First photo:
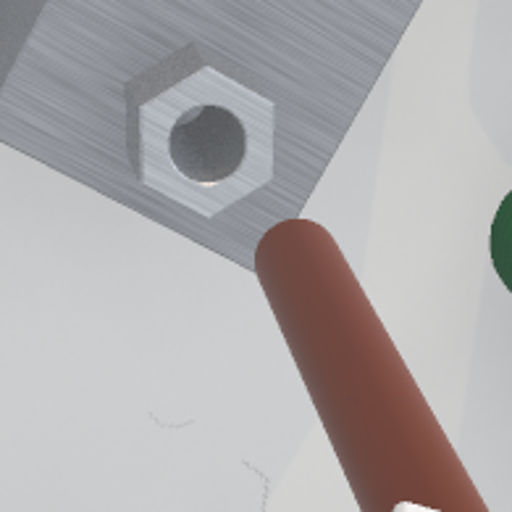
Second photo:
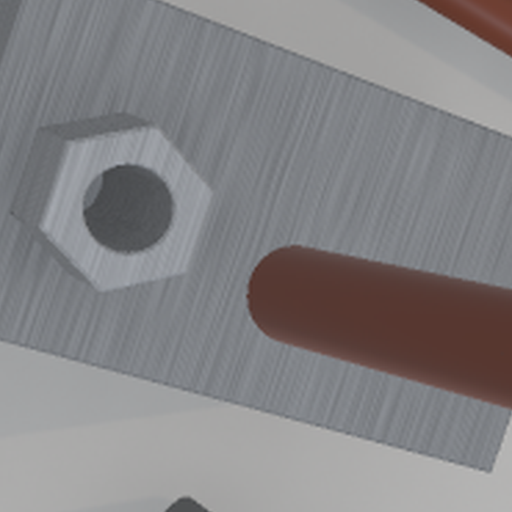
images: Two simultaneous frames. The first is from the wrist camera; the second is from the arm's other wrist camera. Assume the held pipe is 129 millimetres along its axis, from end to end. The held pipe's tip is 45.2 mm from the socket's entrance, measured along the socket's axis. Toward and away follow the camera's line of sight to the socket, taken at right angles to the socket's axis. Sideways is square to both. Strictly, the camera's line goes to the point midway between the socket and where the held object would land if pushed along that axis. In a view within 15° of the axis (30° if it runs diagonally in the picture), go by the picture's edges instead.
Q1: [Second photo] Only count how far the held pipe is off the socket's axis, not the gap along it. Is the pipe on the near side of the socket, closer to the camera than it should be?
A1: No

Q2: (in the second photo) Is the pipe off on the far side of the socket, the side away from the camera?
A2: Yes

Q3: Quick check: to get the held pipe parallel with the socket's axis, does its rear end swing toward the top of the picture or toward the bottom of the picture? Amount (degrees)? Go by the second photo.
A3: 5 degrees down

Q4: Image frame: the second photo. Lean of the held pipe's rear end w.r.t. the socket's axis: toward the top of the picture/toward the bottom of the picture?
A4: up

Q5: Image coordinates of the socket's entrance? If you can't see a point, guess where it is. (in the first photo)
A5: (208, 145)

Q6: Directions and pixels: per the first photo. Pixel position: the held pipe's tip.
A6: (297, 261)

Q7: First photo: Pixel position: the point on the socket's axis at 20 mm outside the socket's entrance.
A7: (240, 195)

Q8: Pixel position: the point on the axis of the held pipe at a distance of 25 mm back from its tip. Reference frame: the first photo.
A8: (334, 334)

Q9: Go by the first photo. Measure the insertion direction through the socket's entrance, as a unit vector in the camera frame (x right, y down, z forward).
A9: [-0.30, -0.50, 0.81]

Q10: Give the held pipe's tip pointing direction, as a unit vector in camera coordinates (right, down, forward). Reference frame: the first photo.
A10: [-0.22, -0.47, 0.86]

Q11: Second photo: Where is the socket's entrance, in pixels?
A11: (129, 209)

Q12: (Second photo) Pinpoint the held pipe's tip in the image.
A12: (295, 294)

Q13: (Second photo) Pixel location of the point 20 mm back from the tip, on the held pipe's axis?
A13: (389, 318)

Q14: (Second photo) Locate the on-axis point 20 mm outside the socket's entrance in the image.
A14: (192, 239)

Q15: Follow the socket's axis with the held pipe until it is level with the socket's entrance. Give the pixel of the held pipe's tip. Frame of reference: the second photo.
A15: (138, 218)

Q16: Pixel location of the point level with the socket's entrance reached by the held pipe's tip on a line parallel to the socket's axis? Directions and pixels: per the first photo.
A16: (217, 138)
